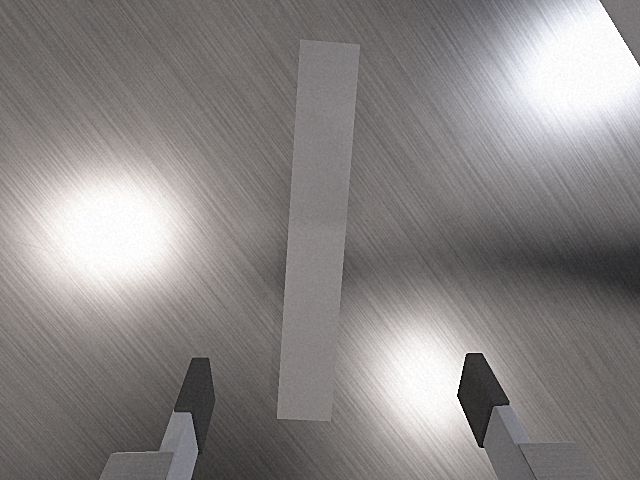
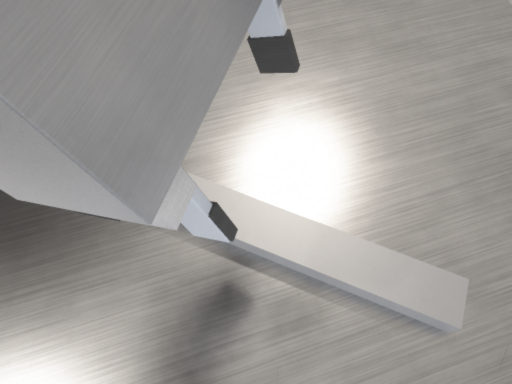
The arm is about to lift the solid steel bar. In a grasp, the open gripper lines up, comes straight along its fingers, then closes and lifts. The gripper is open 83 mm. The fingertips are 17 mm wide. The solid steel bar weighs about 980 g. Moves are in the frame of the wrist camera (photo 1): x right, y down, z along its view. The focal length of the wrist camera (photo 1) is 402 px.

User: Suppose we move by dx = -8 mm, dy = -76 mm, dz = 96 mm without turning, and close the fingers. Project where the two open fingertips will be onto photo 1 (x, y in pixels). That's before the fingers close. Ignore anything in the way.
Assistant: [244, 187] and [389, 186]

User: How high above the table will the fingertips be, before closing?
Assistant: 18 mm

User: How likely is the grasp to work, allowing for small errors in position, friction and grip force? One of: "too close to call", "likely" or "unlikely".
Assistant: too close to call

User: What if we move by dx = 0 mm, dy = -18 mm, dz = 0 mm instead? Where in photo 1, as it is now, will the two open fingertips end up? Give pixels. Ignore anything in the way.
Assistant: [212, 324] and [460, 320]
